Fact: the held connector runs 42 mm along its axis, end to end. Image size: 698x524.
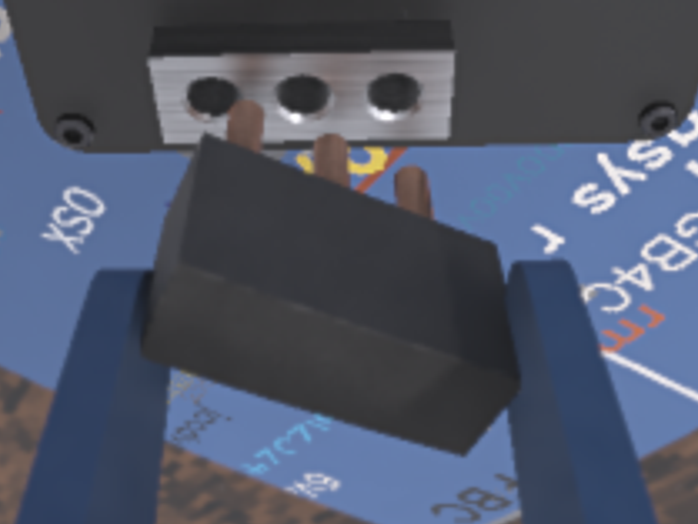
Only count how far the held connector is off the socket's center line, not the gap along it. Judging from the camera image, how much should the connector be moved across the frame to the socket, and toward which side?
3.7 mm toward the left

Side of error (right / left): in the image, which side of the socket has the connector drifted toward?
Right

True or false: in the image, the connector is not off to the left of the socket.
True

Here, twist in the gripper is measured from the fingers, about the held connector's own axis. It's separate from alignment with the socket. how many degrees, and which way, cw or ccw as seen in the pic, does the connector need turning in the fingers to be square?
26° ccw

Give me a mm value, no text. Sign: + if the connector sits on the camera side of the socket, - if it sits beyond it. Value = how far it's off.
-5.1

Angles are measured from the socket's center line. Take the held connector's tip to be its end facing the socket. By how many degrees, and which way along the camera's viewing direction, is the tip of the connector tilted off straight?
13° away from the camera

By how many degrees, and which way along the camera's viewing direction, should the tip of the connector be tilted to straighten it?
13° toward the camera

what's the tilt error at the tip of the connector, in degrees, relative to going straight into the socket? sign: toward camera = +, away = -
-13°

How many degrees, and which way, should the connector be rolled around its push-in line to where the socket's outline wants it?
26° counterclockwise.
